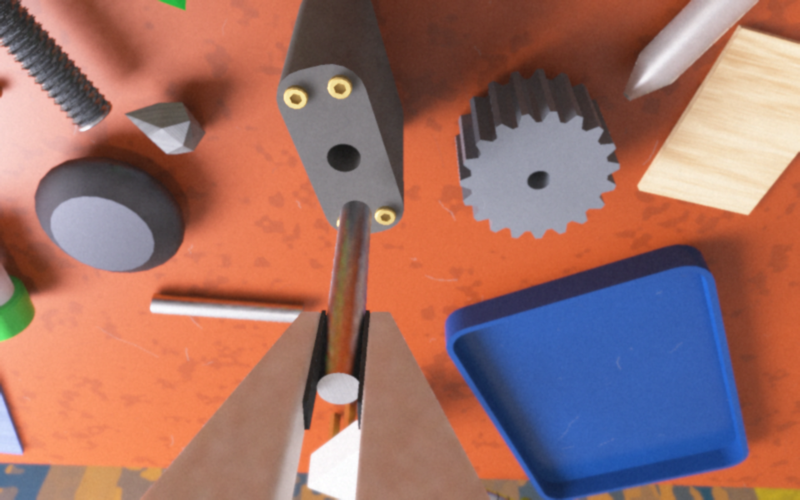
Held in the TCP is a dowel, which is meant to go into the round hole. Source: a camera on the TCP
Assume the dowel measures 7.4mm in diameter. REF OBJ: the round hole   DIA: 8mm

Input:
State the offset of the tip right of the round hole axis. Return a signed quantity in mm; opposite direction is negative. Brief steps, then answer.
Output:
Tip at (355, 214), round hole at (343, 158)
Gap along the axis ≈ 9.1 mm
Pushed straight in, it lands at (357, 190)
Its miss has a component of 16.7 px right
Scale that way ≈ 4.2 px/mm
Offset = 16.7 / 4.2 = 4.0 mm
Answer: 4.0

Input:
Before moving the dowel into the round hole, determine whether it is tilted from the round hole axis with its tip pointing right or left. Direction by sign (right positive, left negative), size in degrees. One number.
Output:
1

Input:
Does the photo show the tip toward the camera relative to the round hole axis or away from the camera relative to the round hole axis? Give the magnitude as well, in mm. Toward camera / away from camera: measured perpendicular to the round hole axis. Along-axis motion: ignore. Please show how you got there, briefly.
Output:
Tip at (355, 214), round hole at (343, 158)
Gap along the axis ≈ 9.1 mm
Pushed straight in, it lands at (357, 190)
Its miss has a component of 30.6 px away from the camera
Scale that way ≈ 3.37 px/mm
Offset = 30.6 / 3.37 = 9.1 mm
Answer: Away, 9.1 mm

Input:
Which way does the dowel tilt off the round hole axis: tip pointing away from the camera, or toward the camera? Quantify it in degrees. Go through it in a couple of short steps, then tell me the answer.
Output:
If it were straight, the dowel would be seen about 40° from end-on
It's seen about 32° from end-on
Its tail end leans 40 - 32 = 8° toward the camera, so its tip points away from the camera
Answer: Away, 8 degrees

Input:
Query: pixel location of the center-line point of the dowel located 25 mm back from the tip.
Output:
(349, 278)

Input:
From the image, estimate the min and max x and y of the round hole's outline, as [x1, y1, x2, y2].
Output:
[326, 143, 360, 171]

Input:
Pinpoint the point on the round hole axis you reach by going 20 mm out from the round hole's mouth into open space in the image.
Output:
(338, 212)

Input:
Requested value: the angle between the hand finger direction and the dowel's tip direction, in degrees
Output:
10 degrees
